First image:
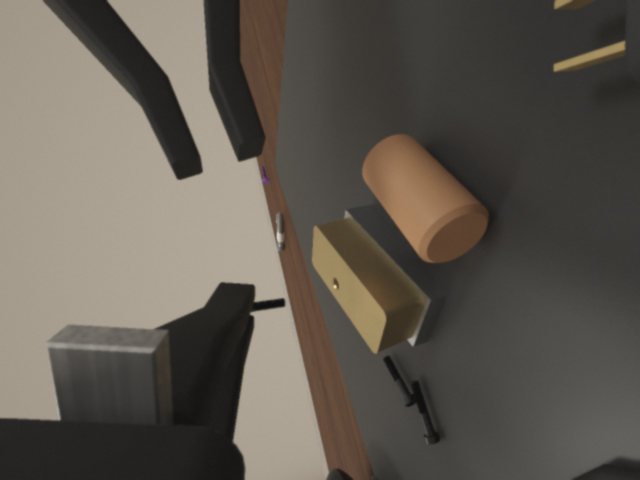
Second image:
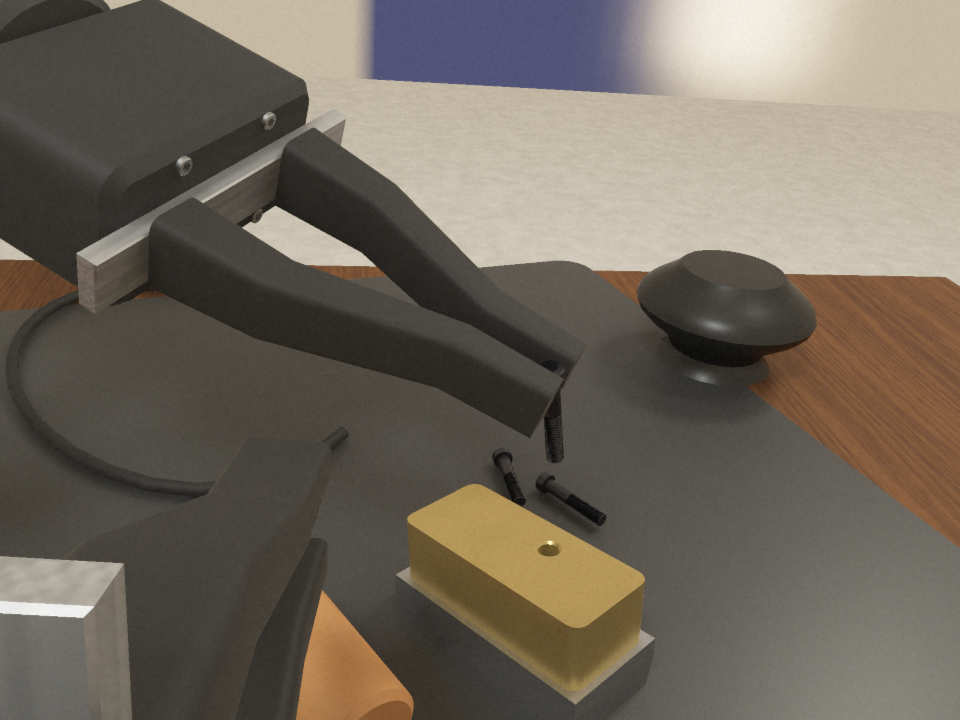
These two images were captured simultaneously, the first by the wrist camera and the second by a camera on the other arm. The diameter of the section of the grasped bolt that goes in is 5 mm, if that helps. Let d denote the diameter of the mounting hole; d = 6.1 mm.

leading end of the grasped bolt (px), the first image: (284, 302)
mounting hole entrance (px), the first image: (335, 283)
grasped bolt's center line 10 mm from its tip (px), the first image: (265, 305)
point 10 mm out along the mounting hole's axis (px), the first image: (319, 289)
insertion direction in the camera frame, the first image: [0.89, -0.26, 0.37]
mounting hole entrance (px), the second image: (548, 548)
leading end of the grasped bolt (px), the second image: (555, 457)
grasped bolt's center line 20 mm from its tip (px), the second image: (551, 399)
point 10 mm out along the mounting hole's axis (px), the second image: (549, 519)
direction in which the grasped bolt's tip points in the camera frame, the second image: [0.10, 0.83, 0.55]
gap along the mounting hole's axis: 29.7 mm
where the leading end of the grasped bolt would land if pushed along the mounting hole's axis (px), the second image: (551, 547)
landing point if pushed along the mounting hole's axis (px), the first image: (335, 285)
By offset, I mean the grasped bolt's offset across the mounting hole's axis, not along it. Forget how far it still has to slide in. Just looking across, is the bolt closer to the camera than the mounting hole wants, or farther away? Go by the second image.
farther away
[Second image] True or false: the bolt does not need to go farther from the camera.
True
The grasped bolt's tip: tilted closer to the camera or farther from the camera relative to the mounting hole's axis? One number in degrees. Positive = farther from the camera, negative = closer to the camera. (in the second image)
11
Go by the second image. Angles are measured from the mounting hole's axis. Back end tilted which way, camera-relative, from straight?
Toward the camera.
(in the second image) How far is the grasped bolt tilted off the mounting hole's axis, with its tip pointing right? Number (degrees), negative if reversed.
4
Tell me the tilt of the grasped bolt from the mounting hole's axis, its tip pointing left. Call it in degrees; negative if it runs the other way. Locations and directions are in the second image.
-4
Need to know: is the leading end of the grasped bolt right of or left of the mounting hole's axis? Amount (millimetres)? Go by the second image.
0.9 mm right
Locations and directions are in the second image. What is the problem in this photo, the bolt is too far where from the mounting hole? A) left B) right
B
